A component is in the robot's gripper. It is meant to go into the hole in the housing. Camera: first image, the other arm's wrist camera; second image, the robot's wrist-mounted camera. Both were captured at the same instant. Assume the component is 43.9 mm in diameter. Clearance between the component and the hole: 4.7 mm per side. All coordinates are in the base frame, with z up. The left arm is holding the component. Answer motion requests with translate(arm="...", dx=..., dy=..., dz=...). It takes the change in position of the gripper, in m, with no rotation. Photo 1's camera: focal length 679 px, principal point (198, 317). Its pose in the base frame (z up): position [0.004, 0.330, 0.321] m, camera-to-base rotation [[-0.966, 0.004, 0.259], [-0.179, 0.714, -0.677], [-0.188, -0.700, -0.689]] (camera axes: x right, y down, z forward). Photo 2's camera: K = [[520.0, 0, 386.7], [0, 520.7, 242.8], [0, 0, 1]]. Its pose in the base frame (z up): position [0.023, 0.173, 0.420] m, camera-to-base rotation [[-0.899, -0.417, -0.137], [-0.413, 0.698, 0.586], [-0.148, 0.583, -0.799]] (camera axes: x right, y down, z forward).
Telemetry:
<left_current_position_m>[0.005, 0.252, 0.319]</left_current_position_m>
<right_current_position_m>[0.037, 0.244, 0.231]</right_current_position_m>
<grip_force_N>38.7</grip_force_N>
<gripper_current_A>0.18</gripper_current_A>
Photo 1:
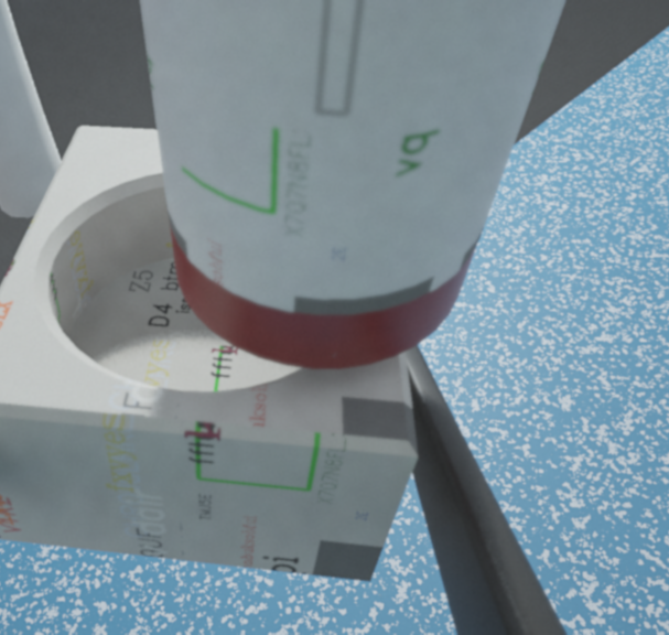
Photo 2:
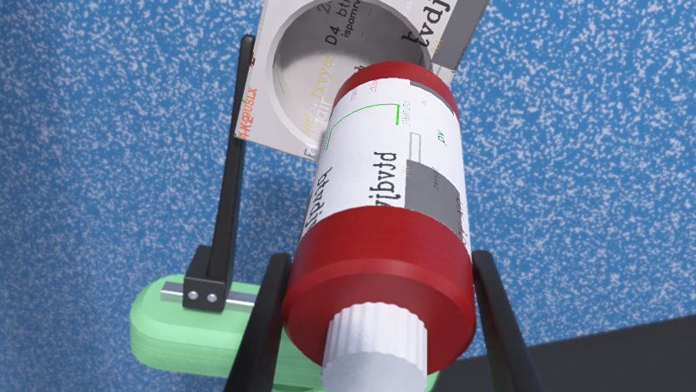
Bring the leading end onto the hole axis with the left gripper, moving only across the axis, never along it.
translate(arm="left", dx=0.018, dy=-0.003, dz=0.003)
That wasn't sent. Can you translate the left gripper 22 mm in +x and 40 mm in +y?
translate(arm="left", dx=0.022, dy=0.040, dz=0.000)
